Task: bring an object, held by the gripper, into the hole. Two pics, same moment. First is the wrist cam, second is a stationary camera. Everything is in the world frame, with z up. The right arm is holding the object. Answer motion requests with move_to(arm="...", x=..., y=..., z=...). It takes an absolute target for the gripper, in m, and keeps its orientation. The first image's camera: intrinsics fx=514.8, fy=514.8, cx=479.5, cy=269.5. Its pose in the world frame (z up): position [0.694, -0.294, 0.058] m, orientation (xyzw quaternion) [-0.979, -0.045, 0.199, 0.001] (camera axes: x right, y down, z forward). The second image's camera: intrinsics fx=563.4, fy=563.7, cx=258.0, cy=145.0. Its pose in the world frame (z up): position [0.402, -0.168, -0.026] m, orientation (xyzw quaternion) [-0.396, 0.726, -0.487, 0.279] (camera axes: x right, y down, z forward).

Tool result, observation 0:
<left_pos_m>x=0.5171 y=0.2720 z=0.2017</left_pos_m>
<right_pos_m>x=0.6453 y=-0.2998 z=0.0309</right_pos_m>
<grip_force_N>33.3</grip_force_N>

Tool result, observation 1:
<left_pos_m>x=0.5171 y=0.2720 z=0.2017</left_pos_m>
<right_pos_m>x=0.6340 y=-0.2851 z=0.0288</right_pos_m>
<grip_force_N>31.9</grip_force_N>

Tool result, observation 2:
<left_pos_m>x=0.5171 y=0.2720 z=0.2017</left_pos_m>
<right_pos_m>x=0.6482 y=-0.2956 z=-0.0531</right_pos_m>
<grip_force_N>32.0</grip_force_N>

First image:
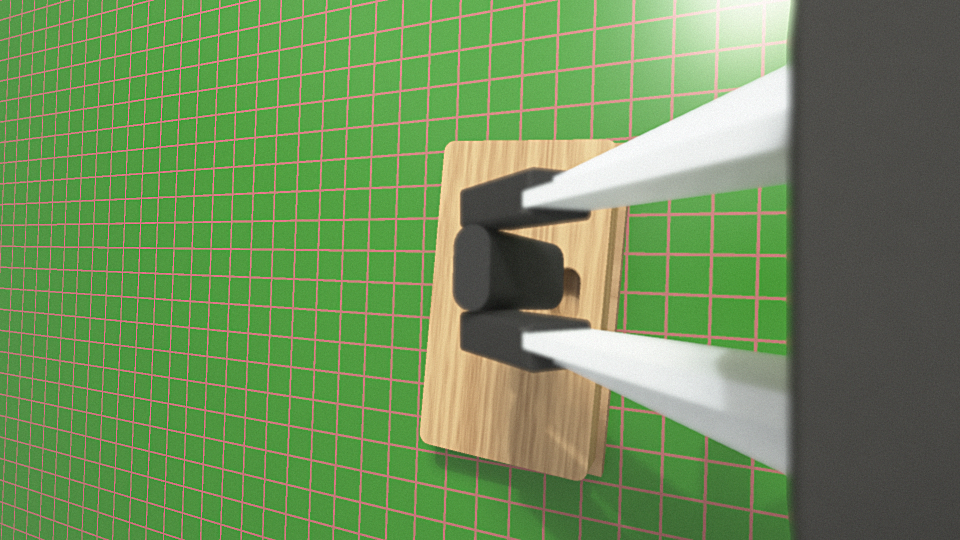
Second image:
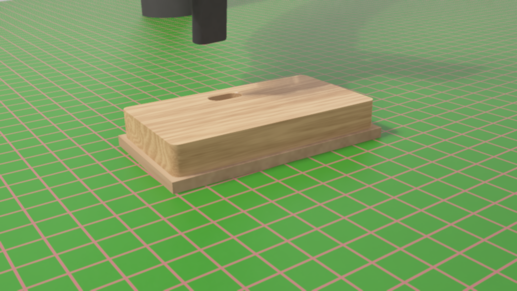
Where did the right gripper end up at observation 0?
x=0.6453 y=-0.2998 z=0.0309
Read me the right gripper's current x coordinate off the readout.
0.6482
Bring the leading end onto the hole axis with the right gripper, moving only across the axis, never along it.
move_to(arm="right", x=0.6463, y=-0.3021, z=-0.0531)
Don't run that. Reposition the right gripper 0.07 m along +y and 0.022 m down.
move_to(arm="right", x=0.6482, y=-0.2256, z=-0.0751)
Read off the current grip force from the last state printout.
32.0 N
